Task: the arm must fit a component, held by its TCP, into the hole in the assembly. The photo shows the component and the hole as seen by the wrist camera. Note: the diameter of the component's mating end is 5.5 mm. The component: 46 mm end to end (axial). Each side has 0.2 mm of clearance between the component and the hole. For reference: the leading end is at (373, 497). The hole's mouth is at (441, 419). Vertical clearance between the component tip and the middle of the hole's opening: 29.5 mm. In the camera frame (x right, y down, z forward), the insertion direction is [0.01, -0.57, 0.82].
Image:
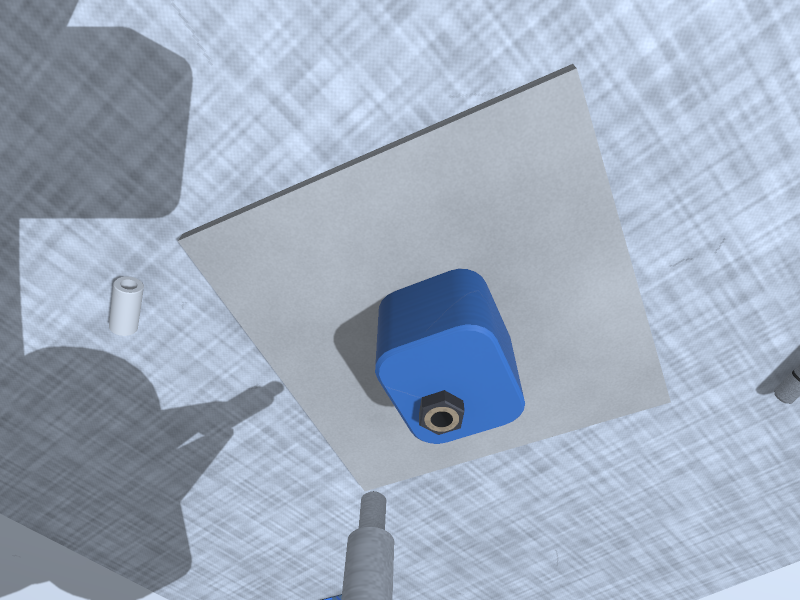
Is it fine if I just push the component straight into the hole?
Not yet. Move the component 16.4 mm right and 6.5 mm to the far side. Then guide it straight in.
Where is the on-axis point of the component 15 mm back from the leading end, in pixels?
(369, 559)
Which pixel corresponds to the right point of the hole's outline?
(453, 419)
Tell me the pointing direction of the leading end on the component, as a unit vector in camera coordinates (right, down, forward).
[0.02, -0.56, 0.83]
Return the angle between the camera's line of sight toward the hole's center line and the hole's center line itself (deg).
46
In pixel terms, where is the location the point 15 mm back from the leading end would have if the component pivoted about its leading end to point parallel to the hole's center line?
(370, 559)
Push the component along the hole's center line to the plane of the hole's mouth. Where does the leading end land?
(378, 401)
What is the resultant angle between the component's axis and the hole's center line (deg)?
1
